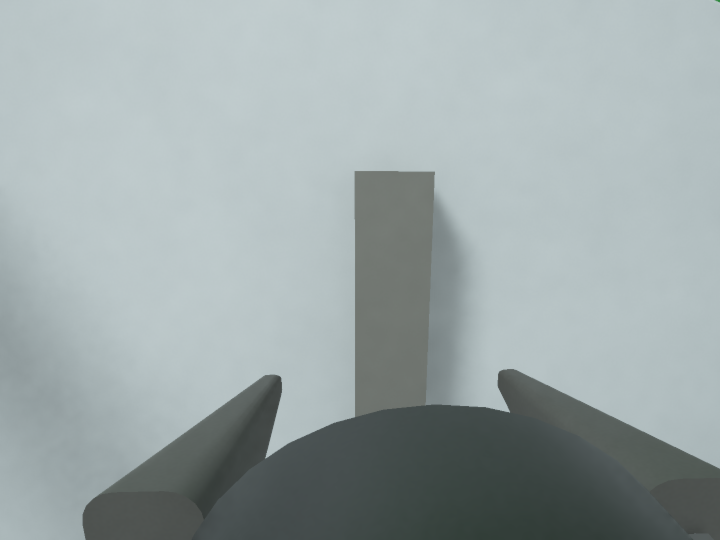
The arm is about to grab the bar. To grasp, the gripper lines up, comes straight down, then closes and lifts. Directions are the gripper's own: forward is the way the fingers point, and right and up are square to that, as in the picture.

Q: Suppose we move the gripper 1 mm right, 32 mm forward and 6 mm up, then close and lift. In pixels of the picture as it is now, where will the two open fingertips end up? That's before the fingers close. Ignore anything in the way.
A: (297, 334) and (477, 330)

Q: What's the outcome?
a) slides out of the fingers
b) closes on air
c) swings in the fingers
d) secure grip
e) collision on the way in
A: d

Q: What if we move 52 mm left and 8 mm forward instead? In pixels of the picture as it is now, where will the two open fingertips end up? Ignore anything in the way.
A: (144, 377) and (349, 372)

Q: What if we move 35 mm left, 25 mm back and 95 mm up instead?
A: (97, 83) and (407, 77)

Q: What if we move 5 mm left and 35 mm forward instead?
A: (284, 345) and (460, 341)
